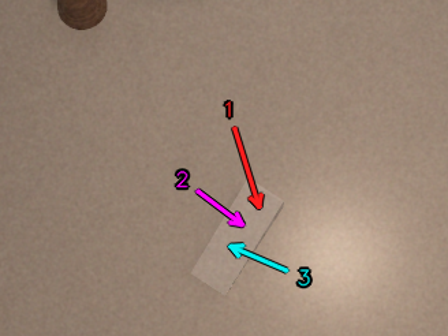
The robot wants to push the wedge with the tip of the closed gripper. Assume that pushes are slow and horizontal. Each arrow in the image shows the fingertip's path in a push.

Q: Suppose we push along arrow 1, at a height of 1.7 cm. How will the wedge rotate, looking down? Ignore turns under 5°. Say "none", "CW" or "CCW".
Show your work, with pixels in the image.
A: The push goes from (234, 128) to (259, 206).
In the image, it goes mostly down.
The center of mass is at (245, 226).
The push's line passes right of the center of mass.
Pushing down, right of the center of mass, turns it clockwise.
Answer: CW
